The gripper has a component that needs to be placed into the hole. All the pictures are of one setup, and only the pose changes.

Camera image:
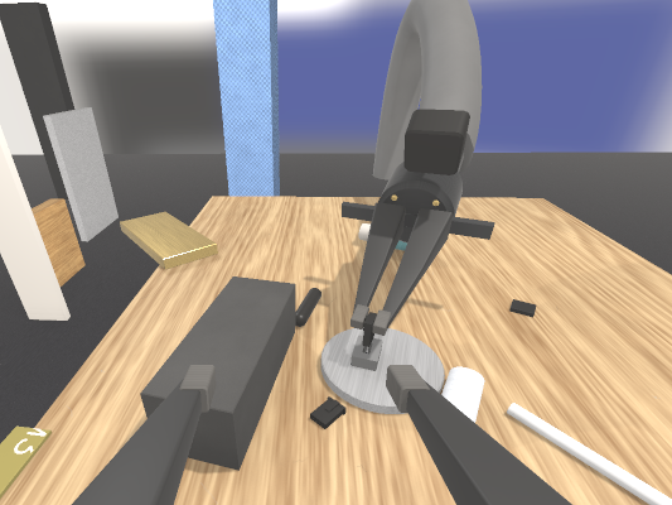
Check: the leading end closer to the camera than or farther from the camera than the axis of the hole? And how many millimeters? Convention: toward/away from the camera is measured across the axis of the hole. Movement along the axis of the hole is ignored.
5.4 mm closer
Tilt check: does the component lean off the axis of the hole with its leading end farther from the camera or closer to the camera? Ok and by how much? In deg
1° farther
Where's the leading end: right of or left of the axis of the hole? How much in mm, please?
0.2 mm left

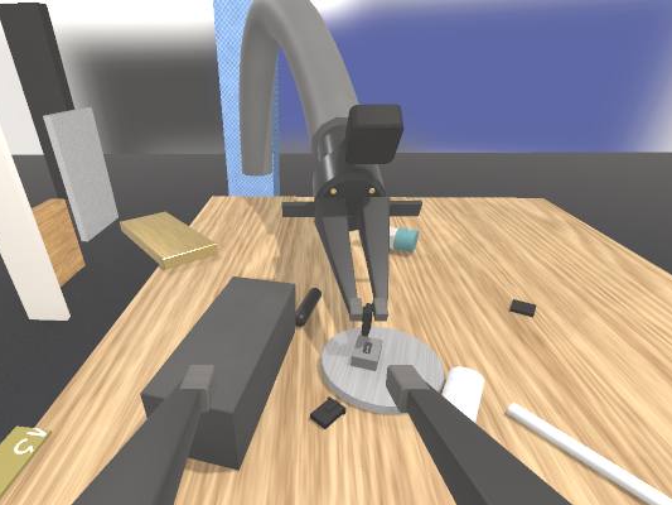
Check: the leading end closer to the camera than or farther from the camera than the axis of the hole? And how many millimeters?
4.5 mm farther
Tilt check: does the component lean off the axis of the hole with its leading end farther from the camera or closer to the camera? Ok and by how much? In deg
2° closer
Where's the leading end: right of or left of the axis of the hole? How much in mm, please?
2.6 mm left

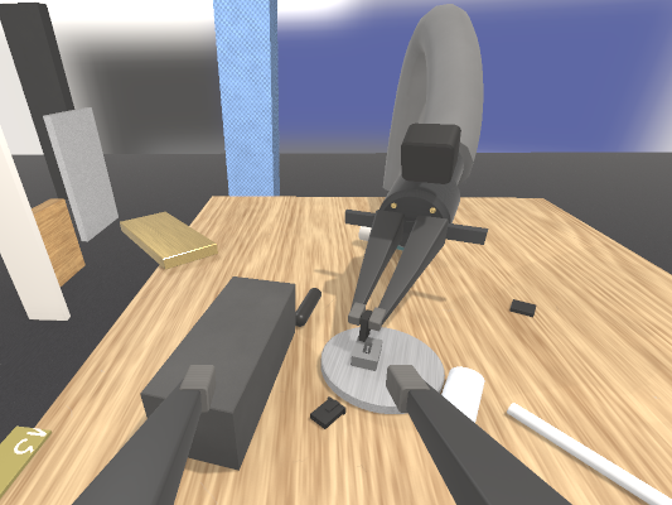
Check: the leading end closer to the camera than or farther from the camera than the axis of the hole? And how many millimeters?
11.1 mm farther
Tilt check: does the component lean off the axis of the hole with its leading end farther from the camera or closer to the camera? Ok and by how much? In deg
2° closer
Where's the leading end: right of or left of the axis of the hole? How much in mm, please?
3.4 mm left

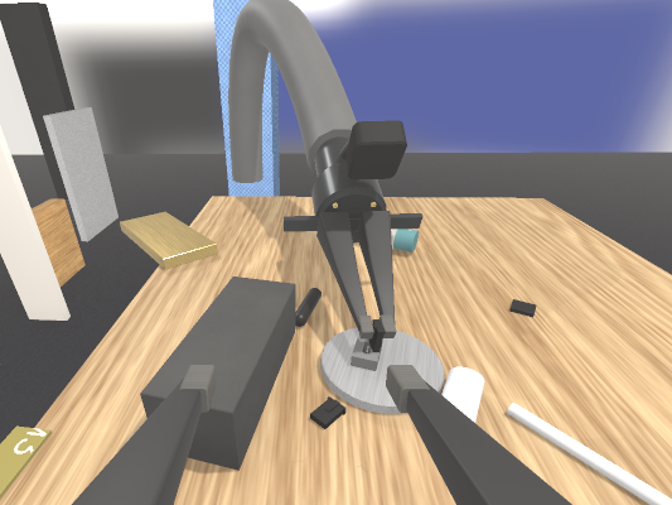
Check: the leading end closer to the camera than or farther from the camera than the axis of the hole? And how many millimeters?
1.8 mm farther
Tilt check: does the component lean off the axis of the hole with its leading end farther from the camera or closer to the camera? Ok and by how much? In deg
3° farther
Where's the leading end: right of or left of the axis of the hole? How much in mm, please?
4.4 mm right
